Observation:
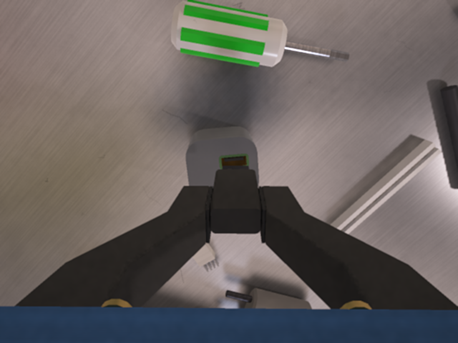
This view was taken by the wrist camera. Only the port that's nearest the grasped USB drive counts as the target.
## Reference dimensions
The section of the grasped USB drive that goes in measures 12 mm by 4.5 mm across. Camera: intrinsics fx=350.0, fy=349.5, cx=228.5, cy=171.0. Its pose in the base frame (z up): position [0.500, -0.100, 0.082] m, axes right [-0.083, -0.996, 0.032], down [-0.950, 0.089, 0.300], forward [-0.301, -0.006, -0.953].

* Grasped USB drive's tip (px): (235, 170)
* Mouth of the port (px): (234, 161)
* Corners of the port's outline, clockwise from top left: (221, 157), (246, 155), (246, 165), (221, 167)
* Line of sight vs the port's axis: 16.1°
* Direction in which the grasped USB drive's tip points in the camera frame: [0.02, -0.32, 0.95]
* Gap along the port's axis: 15 mm
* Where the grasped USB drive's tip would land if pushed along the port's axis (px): (234, 161)
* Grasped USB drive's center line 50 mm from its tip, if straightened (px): (243, 217)
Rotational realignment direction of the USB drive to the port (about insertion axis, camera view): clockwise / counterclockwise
counterclockwise
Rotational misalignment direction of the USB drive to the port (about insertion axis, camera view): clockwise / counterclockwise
clockwise
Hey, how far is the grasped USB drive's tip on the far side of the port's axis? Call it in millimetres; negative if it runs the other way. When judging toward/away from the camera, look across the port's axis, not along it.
0
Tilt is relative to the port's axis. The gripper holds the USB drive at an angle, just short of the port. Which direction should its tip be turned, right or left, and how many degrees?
Left, 3.1 degrees
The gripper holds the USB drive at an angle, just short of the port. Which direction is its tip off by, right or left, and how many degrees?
Right, 3.1 degrees
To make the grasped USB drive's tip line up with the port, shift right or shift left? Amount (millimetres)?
0 mm
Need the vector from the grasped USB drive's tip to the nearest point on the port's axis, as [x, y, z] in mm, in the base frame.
[-0.2, 0.1, 0.0]
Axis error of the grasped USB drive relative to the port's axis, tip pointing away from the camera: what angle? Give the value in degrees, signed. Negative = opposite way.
-0.9
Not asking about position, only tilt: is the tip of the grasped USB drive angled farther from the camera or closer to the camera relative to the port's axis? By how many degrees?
Closer, 0.9°
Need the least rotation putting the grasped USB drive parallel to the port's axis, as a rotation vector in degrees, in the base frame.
[3, 1, 0]
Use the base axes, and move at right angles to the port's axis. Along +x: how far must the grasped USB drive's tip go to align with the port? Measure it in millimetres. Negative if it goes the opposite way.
0
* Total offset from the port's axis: 0 mm
